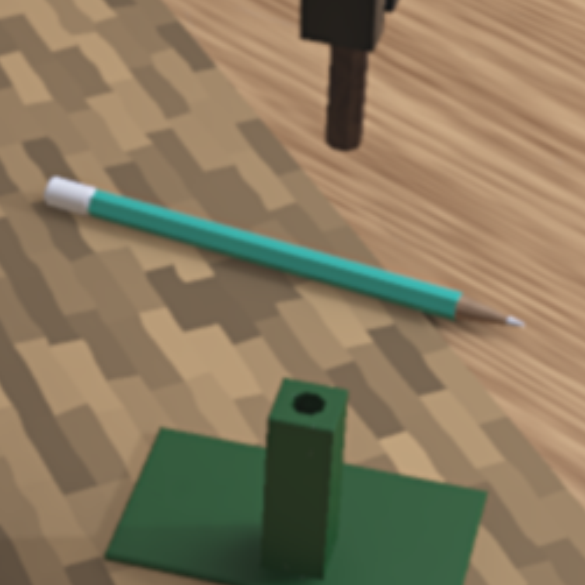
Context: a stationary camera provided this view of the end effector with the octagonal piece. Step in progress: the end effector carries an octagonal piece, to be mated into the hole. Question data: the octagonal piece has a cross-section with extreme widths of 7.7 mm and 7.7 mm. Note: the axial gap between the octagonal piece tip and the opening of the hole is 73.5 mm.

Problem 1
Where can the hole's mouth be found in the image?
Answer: x=308, y=403

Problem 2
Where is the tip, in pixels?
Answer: x=343, y=141

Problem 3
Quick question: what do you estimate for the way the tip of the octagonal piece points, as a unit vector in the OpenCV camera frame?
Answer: [0.00, 0.78, 0.63]

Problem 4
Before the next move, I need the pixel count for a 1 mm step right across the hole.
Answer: 4.2

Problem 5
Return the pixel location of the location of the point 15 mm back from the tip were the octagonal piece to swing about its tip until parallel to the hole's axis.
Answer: x=347, y=84

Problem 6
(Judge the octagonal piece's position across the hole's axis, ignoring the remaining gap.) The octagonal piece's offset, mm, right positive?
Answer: 4.3 mm

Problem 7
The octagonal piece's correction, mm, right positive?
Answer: -4.3 mm

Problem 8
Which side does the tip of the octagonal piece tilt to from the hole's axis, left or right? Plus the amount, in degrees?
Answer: 0 deg

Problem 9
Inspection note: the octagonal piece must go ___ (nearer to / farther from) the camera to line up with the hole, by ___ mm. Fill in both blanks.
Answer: Nearer to, 2.8 mm

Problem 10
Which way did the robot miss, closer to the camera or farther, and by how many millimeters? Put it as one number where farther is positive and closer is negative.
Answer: +2.8 mm
